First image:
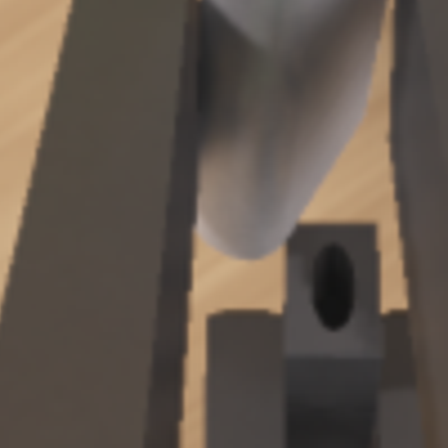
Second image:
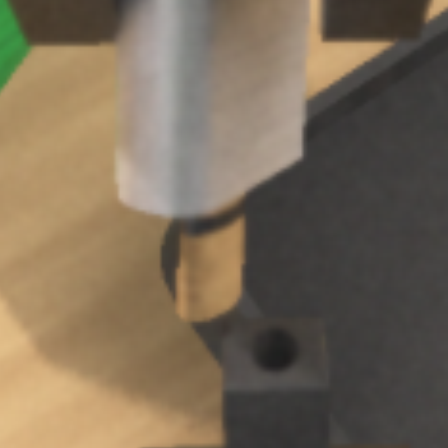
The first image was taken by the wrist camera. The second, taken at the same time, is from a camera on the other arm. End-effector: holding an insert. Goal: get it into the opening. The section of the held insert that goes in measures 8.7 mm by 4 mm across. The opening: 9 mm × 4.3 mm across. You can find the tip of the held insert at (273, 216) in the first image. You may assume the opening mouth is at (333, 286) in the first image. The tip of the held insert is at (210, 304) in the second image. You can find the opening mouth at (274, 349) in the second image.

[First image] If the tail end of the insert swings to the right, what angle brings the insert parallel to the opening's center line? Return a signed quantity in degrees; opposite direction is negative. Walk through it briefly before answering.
Tip at (273, 216)
30 mm back along its center line: (292, 62)
If it were straight, that would be at (275, 55)
The difference has a component of 18.0 px to the right
At about 12.18 px/mm, that's 18.0 / 12.18 = 1.5 mm
Its tail end leans asin(1.5 / 30) = 3° that way, so its tip points to the left
Answer: -3
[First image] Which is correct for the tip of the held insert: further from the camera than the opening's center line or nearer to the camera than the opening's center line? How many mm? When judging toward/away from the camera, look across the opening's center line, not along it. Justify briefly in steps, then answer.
The first image: tip at (273, 216), opening at (333, 286)
The second image: tip at (210, 304), opening at (274, 349)
Let g be the gap along the axis, d the offset away from the first image's camera, and s the offset to the right in the first image
s ≈ -6.0 mm
In the first image it looks 6.2 mm out along the axis: 0.41 g + 0.91 d + 0.04 s = 6.2
In the second image it looks 4.0 mm out along the axis: 0.9 g + 0.43 d - 0.01 s = 4.0
Solving: g = 1.3 mm, d = 6.5 mm
Answer: further, 6.5 mm
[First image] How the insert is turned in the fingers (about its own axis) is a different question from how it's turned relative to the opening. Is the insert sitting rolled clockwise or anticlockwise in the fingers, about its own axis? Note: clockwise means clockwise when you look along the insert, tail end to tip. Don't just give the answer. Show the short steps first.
Across its tip, its midline runs from (256, 206) to (290, 225)
Square in the fingers, that would run from (253, 215) to (292, 216)
So it's rolled about 30° clockwise
Answer: clockwise
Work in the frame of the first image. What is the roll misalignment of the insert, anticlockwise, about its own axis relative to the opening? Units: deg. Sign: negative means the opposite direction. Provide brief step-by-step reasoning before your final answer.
Across its tip, its midline runs from (256, 206) to (290, 225)
Matched to the opening, that would run from (253, 215) to (292, 216)
So it's rolled about 30° clockwise
Answer: -30
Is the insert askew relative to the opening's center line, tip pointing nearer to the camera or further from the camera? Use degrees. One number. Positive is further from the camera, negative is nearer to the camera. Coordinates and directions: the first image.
+1
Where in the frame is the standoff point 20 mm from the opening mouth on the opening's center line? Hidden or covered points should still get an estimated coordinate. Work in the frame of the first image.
(340, 190)
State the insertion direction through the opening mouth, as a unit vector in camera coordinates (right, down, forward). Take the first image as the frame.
[0.00, 0.54, 0.84]
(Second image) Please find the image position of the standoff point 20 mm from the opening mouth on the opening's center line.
(273, 123)
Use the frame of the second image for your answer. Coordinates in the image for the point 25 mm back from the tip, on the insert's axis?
(217, 24)
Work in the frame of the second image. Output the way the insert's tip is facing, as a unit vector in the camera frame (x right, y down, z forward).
[-0.04, 0.84, 0.54]
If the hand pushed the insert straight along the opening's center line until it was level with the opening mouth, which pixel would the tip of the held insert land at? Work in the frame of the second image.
(210, 318)
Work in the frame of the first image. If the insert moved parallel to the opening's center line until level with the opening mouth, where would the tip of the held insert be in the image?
(273, 222)
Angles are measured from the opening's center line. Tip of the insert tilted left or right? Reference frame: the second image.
Left
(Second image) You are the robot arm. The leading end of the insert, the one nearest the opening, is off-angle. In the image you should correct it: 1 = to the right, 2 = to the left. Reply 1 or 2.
1
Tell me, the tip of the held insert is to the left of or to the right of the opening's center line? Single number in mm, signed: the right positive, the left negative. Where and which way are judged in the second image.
-5.6
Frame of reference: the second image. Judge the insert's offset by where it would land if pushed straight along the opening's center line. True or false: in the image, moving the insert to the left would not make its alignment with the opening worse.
False
